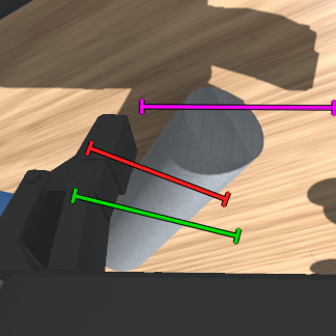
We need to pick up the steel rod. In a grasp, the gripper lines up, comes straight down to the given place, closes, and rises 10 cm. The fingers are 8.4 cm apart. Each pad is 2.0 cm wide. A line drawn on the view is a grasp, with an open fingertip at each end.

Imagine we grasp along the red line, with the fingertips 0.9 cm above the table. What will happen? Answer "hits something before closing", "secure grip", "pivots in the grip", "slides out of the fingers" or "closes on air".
secure grip
